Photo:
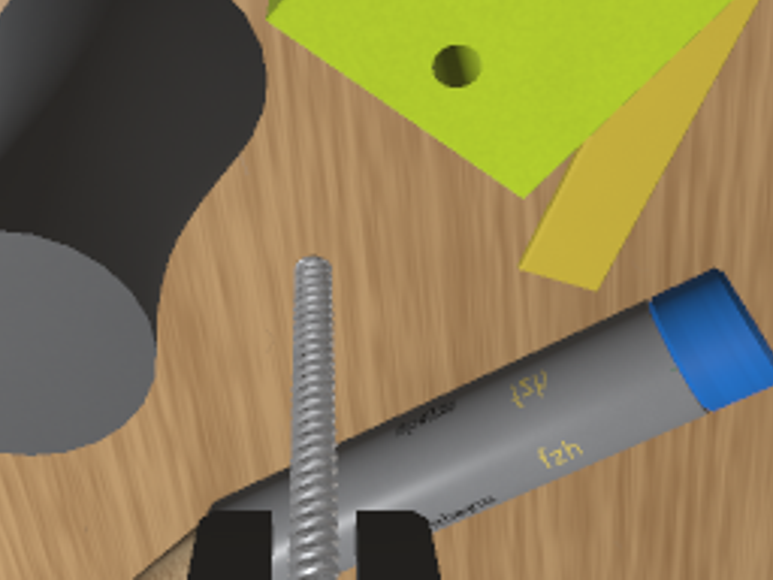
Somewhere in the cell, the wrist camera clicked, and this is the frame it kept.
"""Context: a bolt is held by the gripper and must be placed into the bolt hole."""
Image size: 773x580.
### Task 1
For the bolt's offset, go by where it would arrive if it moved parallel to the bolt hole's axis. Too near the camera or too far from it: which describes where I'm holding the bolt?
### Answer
Too far from it.
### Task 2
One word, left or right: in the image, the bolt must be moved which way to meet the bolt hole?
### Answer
right
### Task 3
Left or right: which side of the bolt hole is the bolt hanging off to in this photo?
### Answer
left
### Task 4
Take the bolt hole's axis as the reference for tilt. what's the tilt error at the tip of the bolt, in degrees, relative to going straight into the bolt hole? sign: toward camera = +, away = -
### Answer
+6.3°
